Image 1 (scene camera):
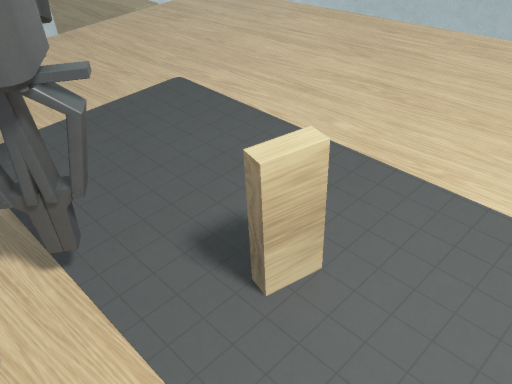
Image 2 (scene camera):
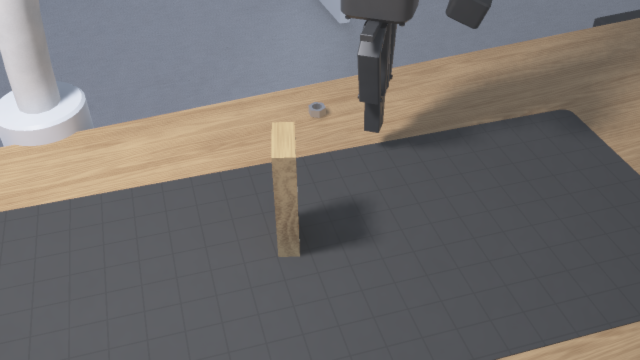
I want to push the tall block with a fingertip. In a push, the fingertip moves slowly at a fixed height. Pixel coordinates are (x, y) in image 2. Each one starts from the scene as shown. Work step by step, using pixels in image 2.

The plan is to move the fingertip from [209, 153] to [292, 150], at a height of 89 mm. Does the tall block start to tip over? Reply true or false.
Center of mass: [286, 191]
The push is 89 mm up, and the edge of the base is 9 mm past the center of mass.
Tipping takes table friction over about 0.1, and most tables have more.
Answer: true

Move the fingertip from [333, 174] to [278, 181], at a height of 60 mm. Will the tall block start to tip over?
Center of mass: [286, 191]
The push is 60 mm up, and the edge of the base is 9 mm past the center of mass.
Tipping takes table friction over about 0.1, and most tables have more.
Answer: Yes
